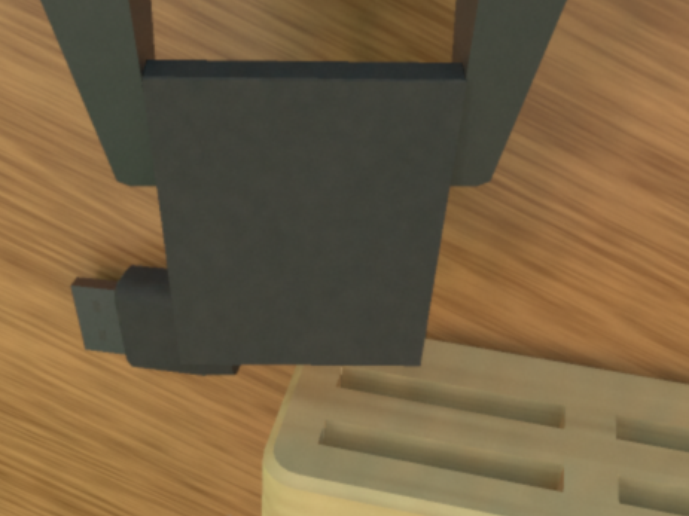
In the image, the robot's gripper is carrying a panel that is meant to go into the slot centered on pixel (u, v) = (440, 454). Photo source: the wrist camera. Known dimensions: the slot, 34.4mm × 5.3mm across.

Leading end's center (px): (300, 356)
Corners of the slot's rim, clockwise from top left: (325, 419), (564, 464), (563, 492), (317, 444)
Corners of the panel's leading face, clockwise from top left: (182, 345), (418, 347), (420, 367), (180, 365)
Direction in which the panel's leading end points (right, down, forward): [-0.01, 0.67, 0.75]
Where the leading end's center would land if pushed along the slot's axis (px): (297, 420)
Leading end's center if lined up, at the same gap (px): (452, 389)
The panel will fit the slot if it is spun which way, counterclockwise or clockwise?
clockwise
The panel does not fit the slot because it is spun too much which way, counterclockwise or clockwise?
counterclockwise
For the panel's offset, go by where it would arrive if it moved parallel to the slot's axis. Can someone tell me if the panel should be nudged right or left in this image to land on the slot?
It should be nudged right.
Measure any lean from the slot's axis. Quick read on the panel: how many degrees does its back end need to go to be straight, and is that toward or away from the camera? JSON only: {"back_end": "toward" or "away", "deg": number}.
{"back_end": "away", "deg": 10}
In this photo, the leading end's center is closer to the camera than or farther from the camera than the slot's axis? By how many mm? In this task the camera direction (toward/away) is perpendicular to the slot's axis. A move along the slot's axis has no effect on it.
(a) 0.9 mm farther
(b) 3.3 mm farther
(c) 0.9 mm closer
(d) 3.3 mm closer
b
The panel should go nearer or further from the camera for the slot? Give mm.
Nearer, 3.3 mm.
